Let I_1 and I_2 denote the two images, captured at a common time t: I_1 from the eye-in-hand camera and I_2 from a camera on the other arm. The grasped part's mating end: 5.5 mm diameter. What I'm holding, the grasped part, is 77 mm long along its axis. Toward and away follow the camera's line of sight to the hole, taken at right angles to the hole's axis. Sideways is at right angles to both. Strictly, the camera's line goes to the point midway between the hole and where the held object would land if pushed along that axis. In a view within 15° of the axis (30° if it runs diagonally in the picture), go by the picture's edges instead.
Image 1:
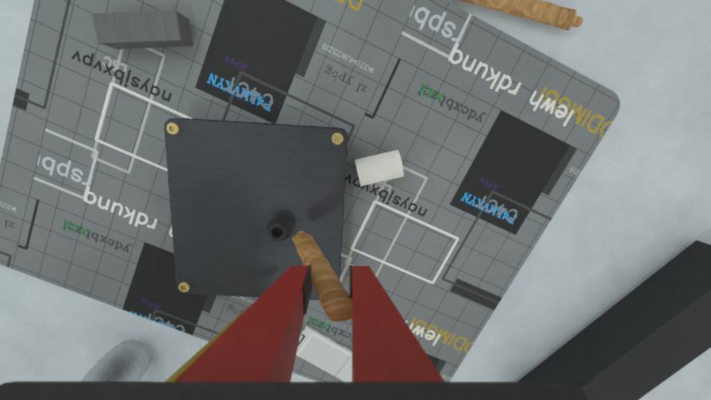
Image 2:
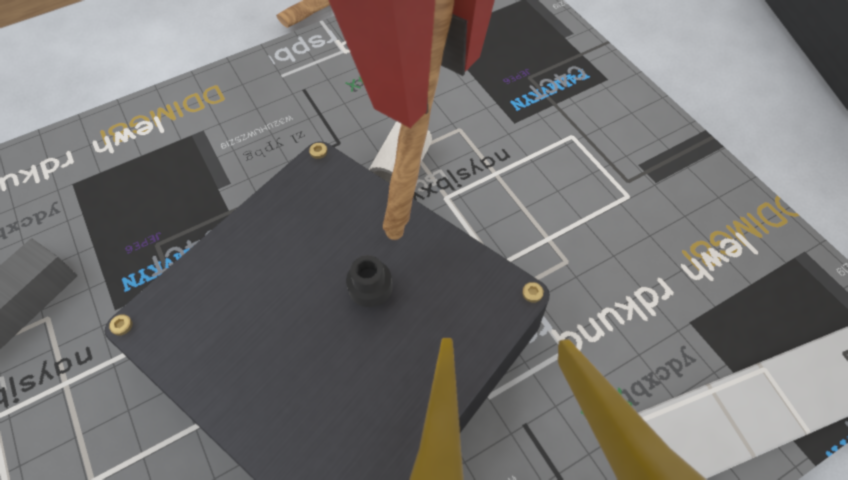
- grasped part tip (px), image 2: (393, 234)
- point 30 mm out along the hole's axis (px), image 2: (355, 214)
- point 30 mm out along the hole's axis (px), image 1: (262, 254)
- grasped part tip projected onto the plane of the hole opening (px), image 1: (301, 233)
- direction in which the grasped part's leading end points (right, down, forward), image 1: [-0.33, -0.23, 0.91]
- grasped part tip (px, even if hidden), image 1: (300, 235)
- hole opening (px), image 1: (277, 232)
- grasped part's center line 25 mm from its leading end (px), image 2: (405, 171)
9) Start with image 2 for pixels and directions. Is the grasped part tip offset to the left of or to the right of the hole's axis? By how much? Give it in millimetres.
9.9 mm right
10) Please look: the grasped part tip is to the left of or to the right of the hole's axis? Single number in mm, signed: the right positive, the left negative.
9.9
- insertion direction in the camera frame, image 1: [-0.01, -0.24, 0.97]
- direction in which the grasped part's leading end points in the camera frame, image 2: [-0.17, 0.72, 0.68]
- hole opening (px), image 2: (366, 269)
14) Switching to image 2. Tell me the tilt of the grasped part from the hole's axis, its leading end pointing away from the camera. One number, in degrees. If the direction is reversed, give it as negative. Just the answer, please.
-13
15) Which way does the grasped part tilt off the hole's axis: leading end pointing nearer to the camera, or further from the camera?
nearer
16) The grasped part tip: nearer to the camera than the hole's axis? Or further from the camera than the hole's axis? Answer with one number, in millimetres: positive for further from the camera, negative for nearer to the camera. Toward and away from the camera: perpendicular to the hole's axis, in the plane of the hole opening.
9.1
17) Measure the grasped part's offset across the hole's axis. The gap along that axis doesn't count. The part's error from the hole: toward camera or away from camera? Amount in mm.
Away from camera, 9.1 mm.
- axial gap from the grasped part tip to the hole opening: 2.6 mm
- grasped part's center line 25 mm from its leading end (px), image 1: (310, 252)
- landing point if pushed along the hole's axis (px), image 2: (394, 239)
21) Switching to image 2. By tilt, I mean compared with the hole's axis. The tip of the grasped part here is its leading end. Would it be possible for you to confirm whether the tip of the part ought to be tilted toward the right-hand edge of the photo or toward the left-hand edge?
It ought to be tilted toward the right-hand edge.
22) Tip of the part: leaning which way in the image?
Left
